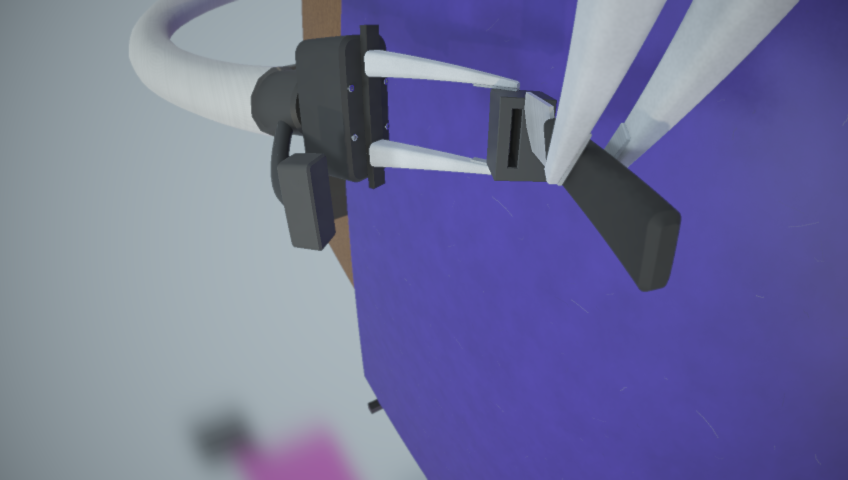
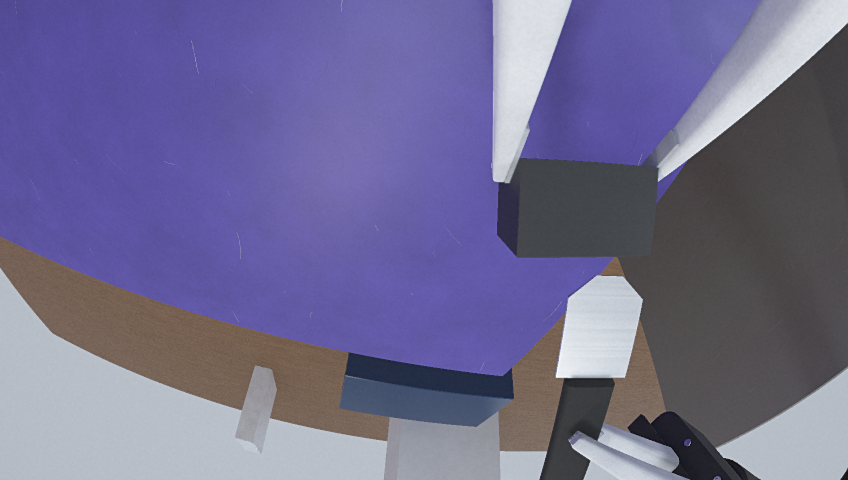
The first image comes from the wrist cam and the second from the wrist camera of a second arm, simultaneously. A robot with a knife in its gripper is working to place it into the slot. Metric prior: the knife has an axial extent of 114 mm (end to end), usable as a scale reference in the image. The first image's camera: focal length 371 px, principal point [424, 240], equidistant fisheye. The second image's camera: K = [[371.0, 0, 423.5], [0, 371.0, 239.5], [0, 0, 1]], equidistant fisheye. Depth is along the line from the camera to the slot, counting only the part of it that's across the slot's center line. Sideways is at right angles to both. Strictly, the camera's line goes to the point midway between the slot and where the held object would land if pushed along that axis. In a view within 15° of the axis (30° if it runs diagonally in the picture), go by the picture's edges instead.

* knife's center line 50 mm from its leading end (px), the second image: [585, 399]
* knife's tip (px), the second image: [609, 275]
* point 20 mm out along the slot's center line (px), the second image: [572, 309]
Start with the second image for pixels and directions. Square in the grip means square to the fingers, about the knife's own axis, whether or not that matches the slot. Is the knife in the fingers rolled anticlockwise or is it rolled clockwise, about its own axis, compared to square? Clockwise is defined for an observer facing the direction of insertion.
anticlockwise
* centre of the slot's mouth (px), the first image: [515, 139]
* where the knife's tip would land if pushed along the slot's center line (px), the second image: [613, 248]
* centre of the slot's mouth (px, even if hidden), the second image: [579, 249]
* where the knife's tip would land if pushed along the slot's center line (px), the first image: [521, 113]
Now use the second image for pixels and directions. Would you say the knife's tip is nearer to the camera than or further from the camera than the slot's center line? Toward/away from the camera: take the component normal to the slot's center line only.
further
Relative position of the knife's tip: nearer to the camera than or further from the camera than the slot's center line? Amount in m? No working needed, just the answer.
further, 0.0079 m
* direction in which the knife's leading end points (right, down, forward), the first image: [0.00, -0.52, 0.85]
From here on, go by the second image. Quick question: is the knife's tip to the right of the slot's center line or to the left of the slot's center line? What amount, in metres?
right, 0.0108 m
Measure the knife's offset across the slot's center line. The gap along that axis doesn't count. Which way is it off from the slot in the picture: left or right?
Right
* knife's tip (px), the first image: [526, 117]
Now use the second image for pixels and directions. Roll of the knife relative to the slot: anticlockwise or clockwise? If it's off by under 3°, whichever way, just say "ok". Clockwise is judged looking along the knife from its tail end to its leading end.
anticlockwise
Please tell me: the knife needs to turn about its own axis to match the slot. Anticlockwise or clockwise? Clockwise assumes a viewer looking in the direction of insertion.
clockwise
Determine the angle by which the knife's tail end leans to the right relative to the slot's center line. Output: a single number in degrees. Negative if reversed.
0
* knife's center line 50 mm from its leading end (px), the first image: [563, 151]
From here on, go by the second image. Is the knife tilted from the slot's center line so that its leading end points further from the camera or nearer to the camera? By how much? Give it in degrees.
0°
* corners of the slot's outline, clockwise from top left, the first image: [512, 109], [522, 109], [517, 167], [508, 167]
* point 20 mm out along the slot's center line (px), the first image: [525, 151]
